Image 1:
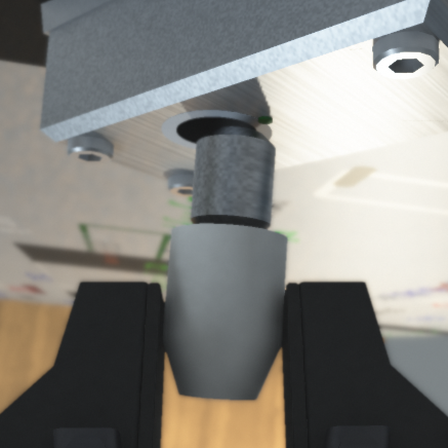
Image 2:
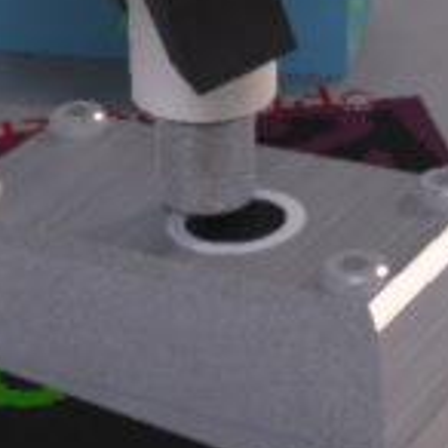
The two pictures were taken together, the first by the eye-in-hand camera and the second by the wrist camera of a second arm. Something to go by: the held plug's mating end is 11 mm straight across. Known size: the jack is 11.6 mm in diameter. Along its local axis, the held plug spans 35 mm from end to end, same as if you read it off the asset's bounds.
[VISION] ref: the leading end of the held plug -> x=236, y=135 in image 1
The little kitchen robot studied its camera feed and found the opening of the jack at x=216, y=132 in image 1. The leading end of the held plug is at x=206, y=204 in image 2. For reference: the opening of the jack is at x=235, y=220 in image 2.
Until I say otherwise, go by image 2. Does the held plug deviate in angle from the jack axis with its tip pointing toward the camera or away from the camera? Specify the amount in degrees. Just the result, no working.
1° away
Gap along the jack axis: 1.4 mm
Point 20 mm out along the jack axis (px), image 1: x=211, y=270
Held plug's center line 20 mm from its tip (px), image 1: x=226, y=279
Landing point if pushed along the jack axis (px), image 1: x=237, y=126
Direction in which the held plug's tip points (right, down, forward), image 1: [0.07, -0.98, 0.17]
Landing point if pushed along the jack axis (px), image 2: x=207, y=214
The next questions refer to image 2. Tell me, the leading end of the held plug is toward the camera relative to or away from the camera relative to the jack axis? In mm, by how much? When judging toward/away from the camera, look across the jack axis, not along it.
2.1 mm away
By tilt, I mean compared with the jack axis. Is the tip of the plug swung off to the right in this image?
No.
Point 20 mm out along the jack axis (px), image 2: x=220, y=56
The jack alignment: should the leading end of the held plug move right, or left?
Right
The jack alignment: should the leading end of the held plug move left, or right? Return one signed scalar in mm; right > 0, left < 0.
3.1
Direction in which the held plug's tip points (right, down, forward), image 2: [0.03, 0.89, 0.45]
